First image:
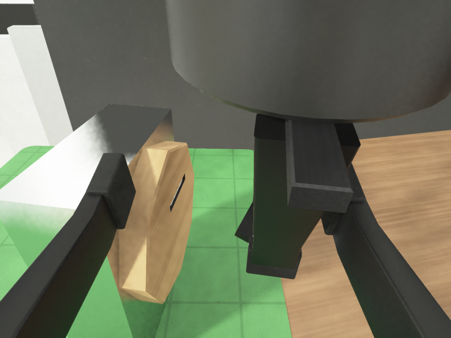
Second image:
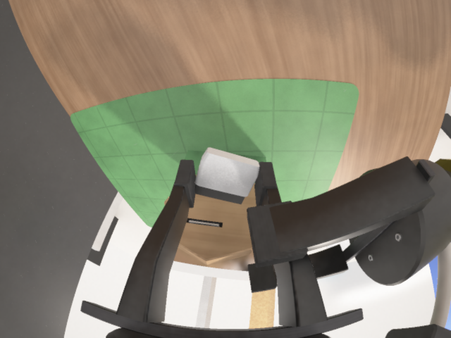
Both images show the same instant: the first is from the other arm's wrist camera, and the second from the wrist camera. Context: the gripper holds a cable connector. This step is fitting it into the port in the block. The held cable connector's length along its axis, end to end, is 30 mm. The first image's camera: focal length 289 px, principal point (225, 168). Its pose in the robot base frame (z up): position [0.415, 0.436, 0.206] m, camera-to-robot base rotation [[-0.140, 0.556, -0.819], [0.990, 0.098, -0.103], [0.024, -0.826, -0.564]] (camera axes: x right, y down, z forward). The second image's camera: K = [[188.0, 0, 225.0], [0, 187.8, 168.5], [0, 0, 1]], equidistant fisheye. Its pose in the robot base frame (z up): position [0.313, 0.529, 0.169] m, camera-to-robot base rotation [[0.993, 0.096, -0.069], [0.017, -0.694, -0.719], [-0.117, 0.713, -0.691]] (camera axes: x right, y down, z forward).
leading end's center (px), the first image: (246, 212)
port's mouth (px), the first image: (178, 191)
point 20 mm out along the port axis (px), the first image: (212, 195)
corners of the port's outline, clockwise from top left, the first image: (184, 173), (185, 179), (170, 212), (169, 206)
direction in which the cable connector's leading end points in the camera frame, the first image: [-0.88, -0.45, 0.16]
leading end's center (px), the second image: (218, 197)
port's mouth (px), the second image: (203, 222)
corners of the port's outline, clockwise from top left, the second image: (185, 217), (222, 222), (222, 227), (184, 222)
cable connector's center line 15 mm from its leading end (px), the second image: (225, 178)
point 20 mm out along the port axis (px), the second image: (201, 209)
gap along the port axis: 40.4 mm
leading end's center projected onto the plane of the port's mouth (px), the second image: (218, 226)
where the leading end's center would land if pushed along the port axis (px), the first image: (171, 203)

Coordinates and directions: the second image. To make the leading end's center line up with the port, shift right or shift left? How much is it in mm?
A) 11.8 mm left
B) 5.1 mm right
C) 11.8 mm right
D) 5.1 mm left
A

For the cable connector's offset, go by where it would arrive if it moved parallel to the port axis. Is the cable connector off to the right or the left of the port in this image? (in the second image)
The right

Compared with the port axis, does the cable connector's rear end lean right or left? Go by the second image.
right

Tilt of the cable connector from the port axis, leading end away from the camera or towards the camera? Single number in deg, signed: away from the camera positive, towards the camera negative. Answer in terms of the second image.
-11

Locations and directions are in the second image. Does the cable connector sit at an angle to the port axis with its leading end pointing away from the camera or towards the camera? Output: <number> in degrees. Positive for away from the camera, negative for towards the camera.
-11

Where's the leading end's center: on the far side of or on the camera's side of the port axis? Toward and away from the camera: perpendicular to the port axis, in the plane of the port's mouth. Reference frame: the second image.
camera's side

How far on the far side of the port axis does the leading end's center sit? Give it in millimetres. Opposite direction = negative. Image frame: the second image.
-4.7

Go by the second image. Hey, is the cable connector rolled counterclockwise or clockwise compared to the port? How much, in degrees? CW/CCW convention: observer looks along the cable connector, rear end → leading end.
5 degrees counterclockwise
